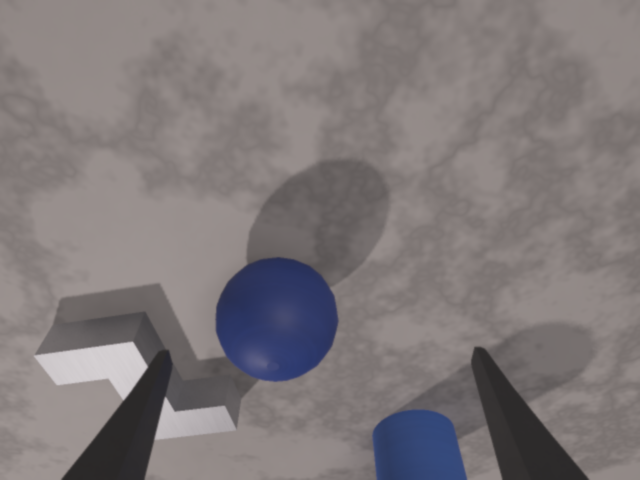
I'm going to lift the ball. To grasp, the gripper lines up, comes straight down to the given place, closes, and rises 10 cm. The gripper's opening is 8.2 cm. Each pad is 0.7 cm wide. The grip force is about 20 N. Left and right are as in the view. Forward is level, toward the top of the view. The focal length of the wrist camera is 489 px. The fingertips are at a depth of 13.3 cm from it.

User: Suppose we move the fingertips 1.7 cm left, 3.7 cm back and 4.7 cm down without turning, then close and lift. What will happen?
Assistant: It's held firmly, and lifts cleanly.

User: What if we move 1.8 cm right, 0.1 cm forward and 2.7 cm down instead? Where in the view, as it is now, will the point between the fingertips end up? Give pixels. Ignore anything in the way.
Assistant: (377, 286)

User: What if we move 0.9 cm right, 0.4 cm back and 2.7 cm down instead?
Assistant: (347, 296)

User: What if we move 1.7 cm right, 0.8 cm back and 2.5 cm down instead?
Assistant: (372, 312)

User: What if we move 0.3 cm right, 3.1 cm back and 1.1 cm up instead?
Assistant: (331, 457)
